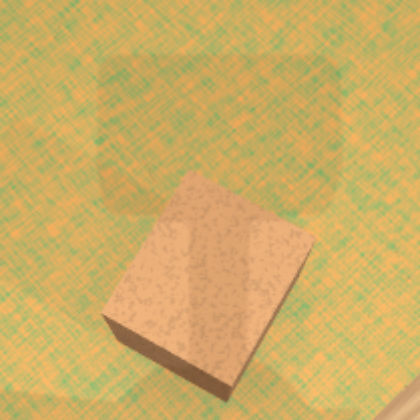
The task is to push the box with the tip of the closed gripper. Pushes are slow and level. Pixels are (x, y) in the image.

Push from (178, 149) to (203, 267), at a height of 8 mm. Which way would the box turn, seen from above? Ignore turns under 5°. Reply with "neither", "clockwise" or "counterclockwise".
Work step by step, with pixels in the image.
In the image, it goes mostly down.
The center of mass is at (209, 293). Projected to the push's height, it's at (209, 304).
The push's line passes through the center of mass.
Pushing down, through the center of mass, slides it with almost no turn.
Answer: neither
